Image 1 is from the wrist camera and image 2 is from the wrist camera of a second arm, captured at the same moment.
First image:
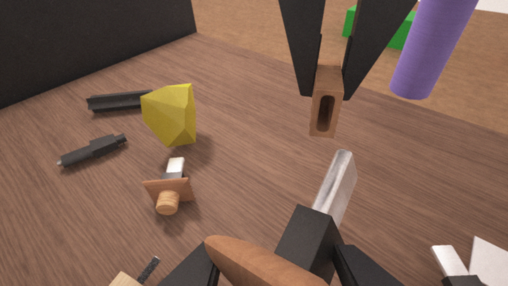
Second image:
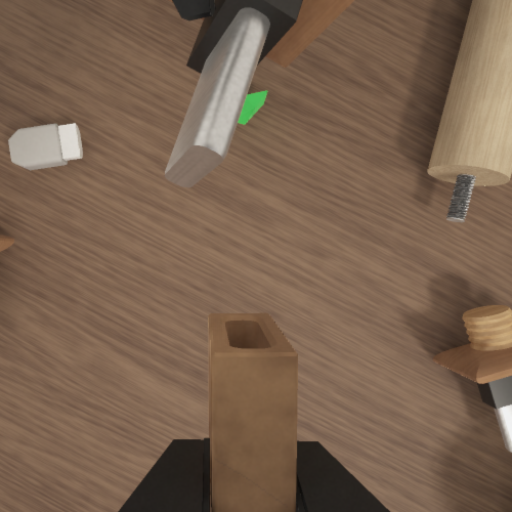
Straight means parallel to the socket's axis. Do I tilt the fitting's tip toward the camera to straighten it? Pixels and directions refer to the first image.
No.

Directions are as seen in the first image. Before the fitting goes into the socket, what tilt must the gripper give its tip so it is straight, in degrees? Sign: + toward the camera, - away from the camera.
-16°

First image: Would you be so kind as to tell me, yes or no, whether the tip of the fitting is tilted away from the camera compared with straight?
No

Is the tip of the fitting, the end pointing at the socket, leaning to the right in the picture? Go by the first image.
Yes

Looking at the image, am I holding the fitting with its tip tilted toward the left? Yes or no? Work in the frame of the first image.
No

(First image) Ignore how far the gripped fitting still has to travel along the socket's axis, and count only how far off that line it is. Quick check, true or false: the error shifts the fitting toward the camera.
False

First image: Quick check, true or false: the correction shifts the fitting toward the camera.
True

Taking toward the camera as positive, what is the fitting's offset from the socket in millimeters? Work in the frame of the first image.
-4.9 mm

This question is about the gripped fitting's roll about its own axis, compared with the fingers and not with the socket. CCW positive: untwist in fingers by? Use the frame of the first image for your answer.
-27°

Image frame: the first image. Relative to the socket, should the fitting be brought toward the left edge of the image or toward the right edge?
It should be brought toward the left edge.

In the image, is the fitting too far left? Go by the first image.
No

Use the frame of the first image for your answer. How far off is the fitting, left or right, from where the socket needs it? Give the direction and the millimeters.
7.1 mm right

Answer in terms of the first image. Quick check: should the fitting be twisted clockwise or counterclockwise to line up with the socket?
clockwise

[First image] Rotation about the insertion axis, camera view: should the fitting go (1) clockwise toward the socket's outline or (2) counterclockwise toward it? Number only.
1

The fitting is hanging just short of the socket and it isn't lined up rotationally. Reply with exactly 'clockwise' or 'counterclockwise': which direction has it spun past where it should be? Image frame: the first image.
counterclockwise
